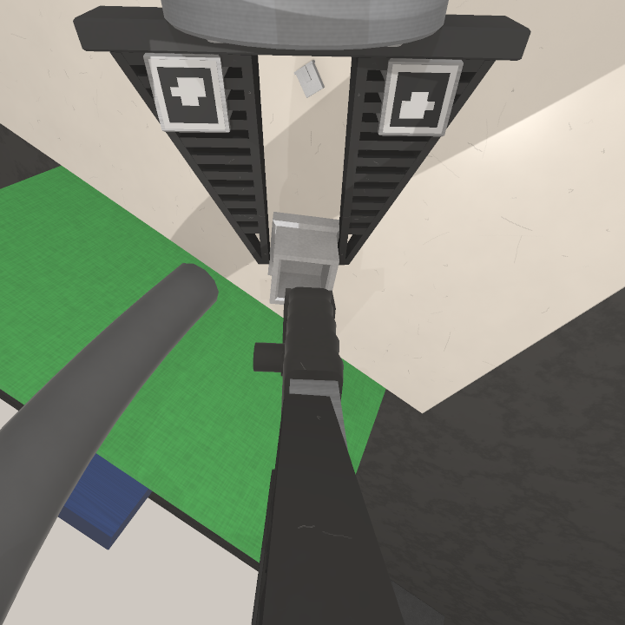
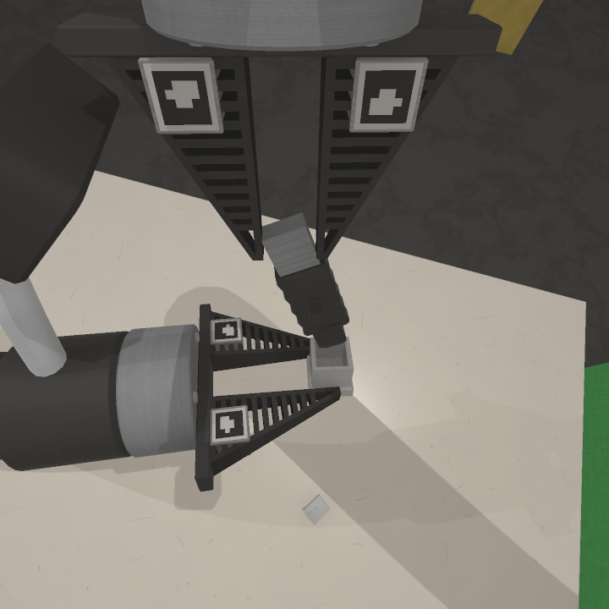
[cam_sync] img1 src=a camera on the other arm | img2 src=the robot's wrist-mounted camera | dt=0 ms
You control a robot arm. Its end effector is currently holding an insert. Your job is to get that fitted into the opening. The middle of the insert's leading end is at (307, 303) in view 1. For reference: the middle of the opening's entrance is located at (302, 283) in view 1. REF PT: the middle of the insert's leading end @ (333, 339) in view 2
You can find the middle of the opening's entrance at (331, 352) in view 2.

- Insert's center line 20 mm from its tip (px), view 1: (308, 334)
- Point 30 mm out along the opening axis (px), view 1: (303, 354)
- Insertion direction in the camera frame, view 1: [-0.02, -0.68, 0.73]
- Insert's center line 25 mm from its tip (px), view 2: (318, 307)
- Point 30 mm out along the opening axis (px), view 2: (335, 311)
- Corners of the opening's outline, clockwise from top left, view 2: (315, 341), (344, 340), (348, 364), (317, 365)
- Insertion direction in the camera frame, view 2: [-0.01, 0.69, 0.72]
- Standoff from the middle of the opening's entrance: 9 mm
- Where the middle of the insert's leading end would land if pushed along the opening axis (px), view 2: (332, 350)
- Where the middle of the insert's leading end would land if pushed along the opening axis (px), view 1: (307, 285)

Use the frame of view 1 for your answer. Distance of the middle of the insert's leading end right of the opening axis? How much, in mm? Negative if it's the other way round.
1

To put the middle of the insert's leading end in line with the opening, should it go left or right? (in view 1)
Left

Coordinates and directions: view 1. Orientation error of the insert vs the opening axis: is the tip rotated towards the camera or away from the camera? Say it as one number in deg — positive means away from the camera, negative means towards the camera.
18.7

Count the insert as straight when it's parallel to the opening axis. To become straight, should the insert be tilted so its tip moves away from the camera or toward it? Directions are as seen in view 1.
It should be tilted so its tip moves toward the camera.

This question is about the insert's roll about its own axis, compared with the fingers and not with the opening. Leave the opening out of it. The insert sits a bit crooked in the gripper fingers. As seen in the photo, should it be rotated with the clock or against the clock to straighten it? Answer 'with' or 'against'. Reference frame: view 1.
with

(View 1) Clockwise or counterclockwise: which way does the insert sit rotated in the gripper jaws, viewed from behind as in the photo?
Counterclockwise

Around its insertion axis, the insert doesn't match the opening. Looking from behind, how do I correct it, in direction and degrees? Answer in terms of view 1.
Clockwise by 4.3°

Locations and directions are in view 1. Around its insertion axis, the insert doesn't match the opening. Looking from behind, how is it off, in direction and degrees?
Counter-clockwise by 4.3°

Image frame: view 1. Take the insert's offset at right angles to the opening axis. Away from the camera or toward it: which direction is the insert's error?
Away from the camera.

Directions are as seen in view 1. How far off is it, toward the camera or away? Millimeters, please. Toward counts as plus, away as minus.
-1 mm
